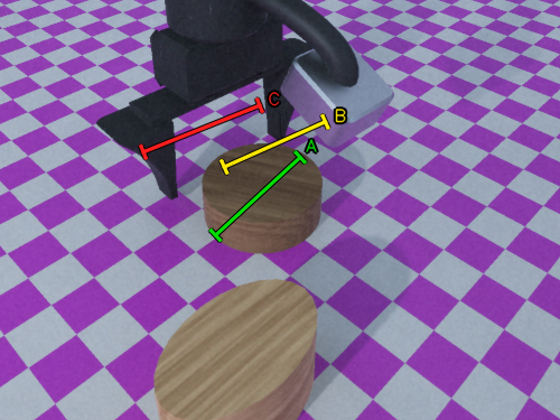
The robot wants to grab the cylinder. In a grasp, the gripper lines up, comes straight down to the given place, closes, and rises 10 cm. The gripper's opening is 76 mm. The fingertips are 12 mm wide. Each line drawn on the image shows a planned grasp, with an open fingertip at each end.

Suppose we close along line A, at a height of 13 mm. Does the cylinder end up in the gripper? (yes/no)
yes
